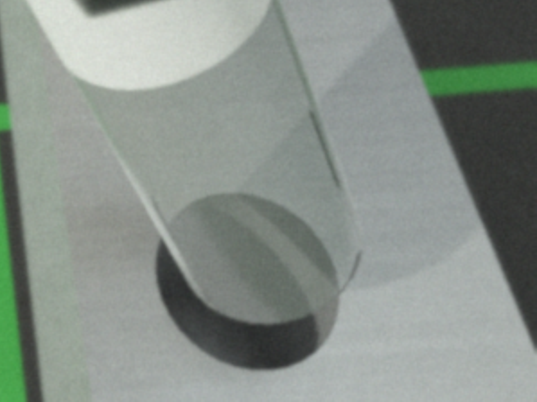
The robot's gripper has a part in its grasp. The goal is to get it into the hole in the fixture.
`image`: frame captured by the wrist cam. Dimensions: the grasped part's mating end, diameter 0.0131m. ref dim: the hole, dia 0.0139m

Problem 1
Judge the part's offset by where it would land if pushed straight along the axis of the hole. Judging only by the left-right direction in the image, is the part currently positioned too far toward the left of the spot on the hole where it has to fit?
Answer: No

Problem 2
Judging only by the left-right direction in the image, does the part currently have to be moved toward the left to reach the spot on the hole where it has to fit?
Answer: Yes

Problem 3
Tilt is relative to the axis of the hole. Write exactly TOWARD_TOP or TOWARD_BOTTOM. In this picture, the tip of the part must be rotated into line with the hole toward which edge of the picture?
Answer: TOWARD_TOP

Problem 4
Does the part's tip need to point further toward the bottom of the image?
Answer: No

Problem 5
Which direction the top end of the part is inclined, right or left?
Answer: It is inclined to the left.

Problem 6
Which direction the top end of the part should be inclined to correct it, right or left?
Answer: It should be inclined to the right.
